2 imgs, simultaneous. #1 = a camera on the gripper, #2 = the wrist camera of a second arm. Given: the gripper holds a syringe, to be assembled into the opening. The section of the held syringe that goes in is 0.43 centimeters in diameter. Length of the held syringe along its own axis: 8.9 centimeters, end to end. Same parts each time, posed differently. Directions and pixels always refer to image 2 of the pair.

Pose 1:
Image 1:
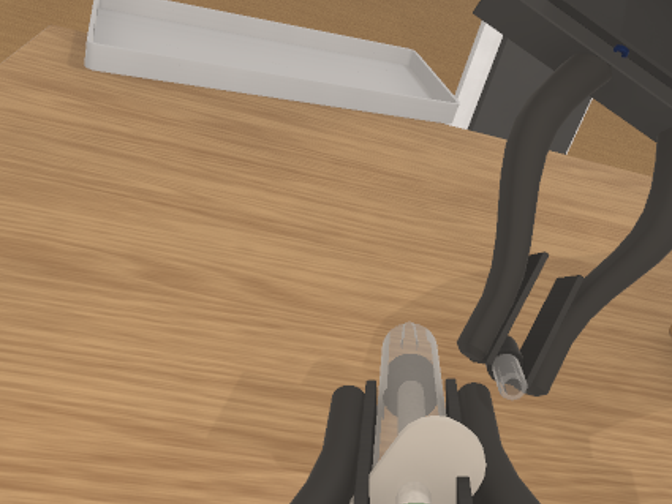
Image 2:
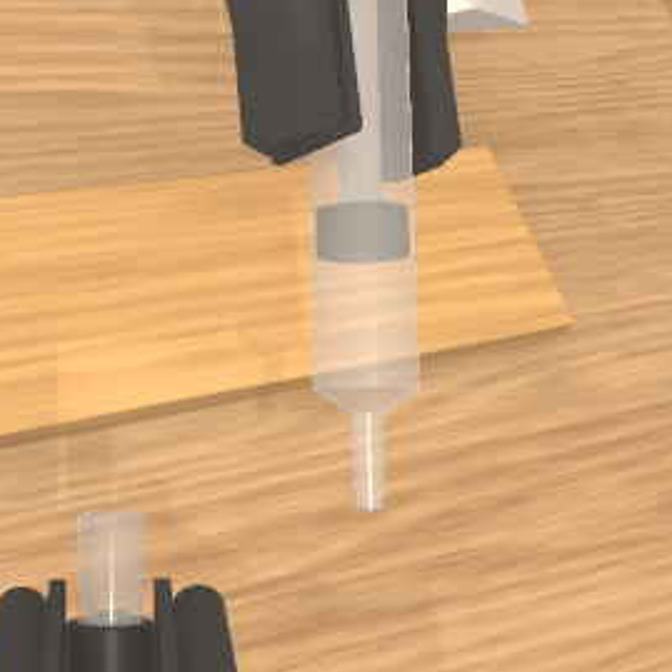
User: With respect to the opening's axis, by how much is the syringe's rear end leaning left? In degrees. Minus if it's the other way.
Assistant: -1

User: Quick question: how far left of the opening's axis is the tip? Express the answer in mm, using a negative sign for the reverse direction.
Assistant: -32

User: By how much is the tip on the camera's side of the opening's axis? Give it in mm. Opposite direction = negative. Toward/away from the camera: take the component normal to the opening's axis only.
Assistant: -5

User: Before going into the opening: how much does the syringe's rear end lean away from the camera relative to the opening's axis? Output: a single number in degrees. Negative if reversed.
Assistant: -1
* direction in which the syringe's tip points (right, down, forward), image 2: [-0.01, 0.99, -0.16]

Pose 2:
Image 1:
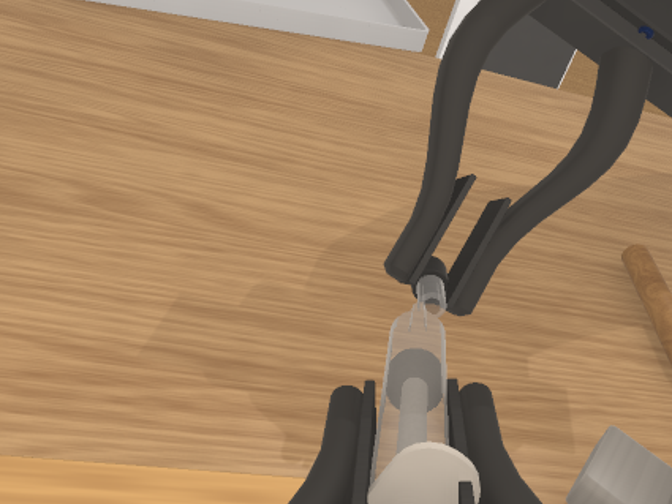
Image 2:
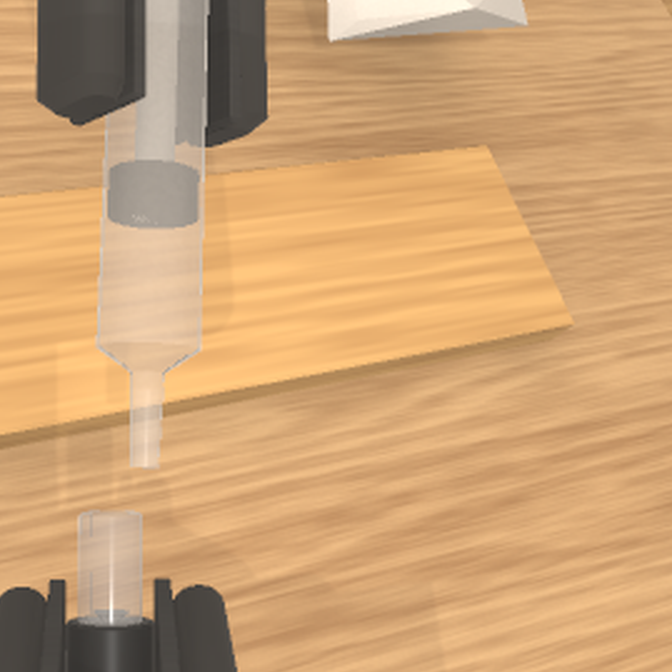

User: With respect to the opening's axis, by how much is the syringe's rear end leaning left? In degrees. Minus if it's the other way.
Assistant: -2

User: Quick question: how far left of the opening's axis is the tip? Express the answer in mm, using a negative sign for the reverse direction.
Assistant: -4

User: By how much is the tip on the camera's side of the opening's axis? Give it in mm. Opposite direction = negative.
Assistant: 0

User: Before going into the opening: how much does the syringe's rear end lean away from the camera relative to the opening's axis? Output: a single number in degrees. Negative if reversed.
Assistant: 1
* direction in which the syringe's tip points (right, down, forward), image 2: [-0.03, 0.98, -0.21]
